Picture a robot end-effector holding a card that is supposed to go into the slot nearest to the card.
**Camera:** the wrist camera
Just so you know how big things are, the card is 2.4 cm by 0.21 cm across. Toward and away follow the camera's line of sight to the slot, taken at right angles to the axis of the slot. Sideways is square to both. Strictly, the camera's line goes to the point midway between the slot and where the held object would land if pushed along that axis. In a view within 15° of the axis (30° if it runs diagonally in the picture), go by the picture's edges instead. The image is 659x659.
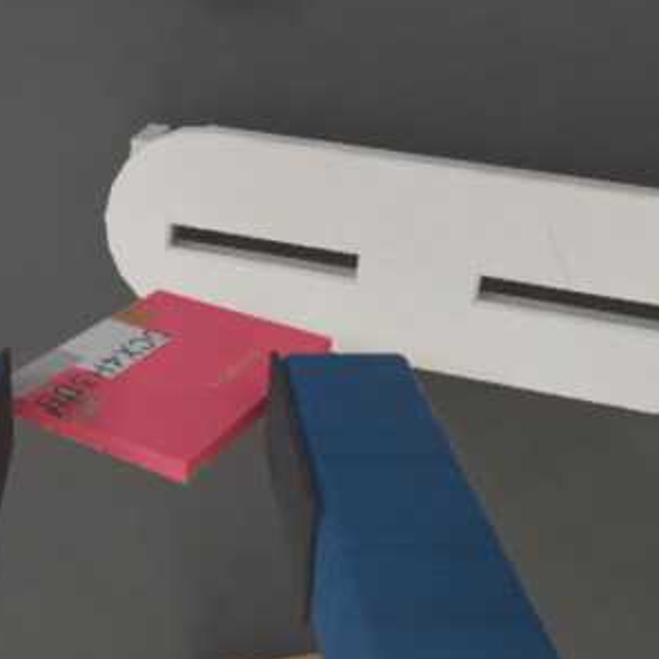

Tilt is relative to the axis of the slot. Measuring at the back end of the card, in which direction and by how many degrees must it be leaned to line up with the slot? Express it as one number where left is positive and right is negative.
-16°

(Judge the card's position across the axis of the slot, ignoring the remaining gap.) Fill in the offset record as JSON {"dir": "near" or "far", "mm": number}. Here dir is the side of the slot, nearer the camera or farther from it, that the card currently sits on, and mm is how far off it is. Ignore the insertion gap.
{"dir": "far", "mm": 4}

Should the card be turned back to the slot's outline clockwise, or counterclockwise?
clockwise

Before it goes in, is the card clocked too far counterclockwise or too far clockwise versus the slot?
counterclockwise
